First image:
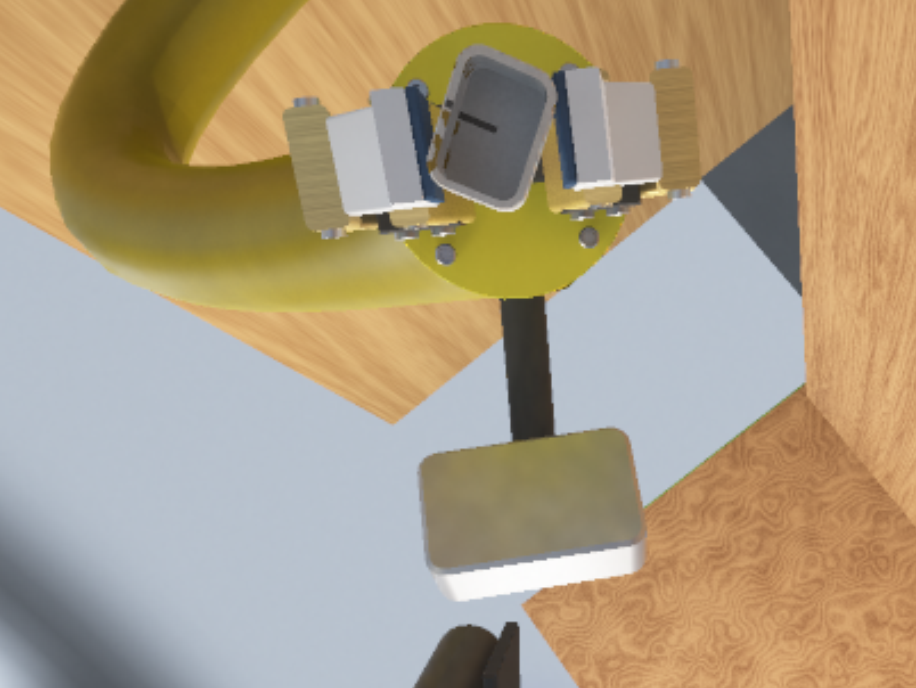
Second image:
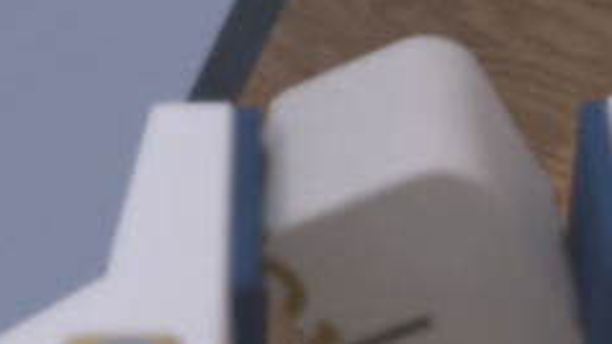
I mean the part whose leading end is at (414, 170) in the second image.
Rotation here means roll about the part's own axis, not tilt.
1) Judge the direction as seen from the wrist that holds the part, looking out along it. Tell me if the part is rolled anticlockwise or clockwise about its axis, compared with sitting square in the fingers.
Anticlockwise
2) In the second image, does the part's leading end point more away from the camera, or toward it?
Away
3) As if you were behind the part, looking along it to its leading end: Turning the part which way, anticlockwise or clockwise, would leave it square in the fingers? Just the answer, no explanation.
Clockwise
